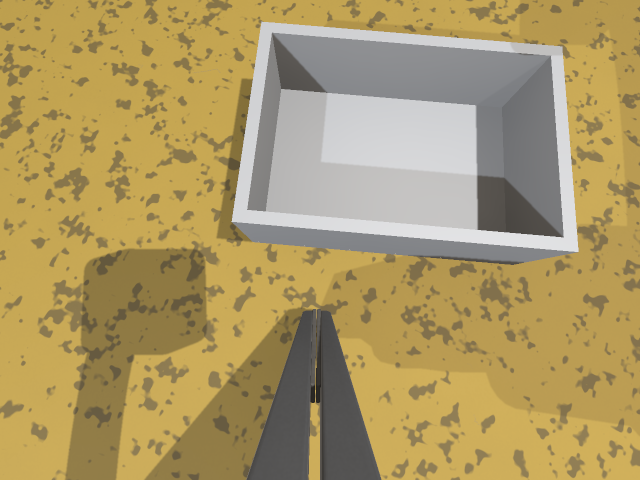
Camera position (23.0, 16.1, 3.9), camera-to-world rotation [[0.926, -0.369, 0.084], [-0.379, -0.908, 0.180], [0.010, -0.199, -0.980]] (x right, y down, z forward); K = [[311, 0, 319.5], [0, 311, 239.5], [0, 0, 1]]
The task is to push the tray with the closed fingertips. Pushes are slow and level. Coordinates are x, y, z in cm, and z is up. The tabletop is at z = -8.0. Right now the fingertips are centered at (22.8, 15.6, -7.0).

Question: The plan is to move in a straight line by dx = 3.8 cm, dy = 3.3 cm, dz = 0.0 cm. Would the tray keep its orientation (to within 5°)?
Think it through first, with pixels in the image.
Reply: The push goes from (316, 318) to (377, 194).
In the image, it goes mostly up.
The center of mass is at (393, 157).
The push's line passes through the center of mass.
Pushing up, through the center of mass, slides it with almost no turn.
Answer: Yes

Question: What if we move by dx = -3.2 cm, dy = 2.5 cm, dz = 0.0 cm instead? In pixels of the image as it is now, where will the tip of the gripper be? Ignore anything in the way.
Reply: (203, 287)

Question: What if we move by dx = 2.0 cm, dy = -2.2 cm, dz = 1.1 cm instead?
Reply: (407, 363)

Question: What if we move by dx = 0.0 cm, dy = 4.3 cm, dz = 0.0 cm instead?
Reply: (272, 206)

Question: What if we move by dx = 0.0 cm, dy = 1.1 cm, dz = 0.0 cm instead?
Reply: (304, 286)

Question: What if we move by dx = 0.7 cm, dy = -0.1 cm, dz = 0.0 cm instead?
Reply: (337, 312)
